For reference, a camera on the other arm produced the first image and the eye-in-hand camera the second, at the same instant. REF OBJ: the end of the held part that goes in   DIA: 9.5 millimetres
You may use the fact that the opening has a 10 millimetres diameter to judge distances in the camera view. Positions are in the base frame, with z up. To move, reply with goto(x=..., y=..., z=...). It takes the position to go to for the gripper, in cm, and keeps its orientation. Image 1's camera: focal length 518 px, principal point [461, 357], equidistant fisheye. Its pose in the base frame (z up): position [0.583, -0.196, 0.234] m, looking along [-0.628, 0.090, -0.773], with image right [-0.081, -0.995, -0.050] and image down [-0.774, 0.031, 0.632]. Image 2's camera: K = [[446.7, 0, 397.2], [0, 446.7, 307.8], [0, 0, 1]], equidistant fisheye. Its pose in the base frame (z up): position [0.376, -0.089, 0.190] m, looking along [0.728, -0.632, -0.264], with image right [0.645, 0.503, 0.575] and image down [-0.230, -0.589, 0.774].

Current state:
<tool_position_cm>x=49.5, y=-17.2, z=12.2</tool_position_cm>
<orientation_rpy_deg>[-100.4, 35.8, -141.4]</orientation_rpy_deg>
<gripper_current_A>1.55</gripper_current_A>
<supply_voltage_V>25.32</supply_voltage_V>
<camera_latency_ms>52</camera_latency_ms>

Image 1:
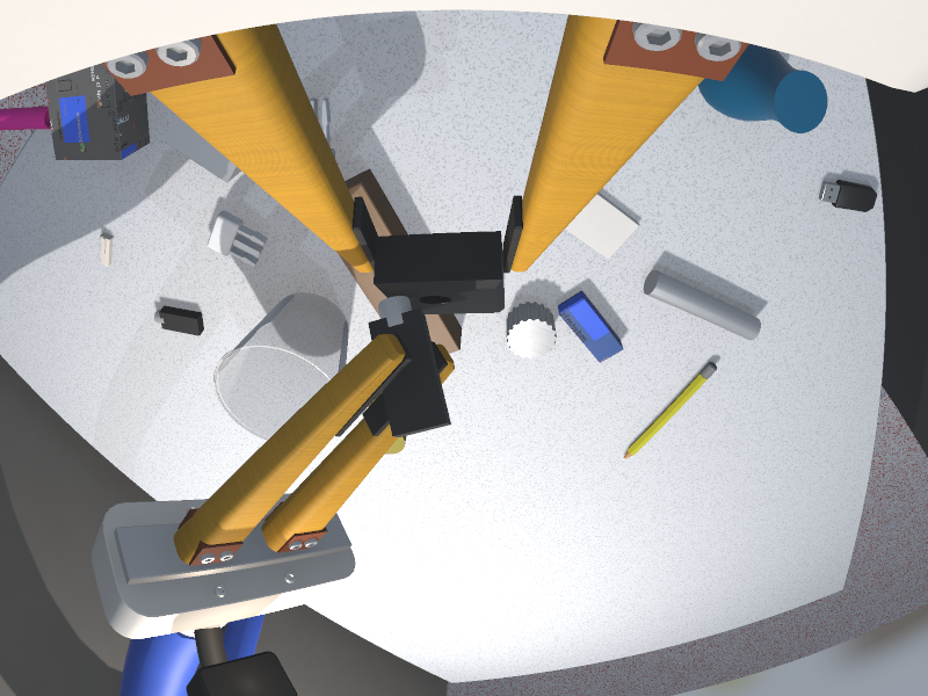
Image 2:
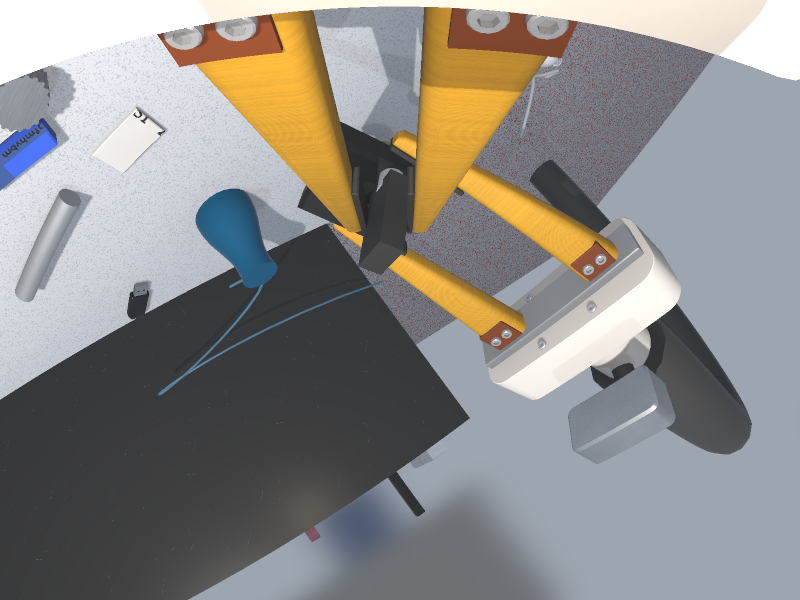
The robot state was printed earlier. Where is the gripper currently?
x=49.5, y=-17.2, z=12.2
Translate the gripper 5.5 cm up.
goto(x=49.5, y=-17.2, z=17.7)
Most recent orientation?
[-100.4, 35.8, -141.4]
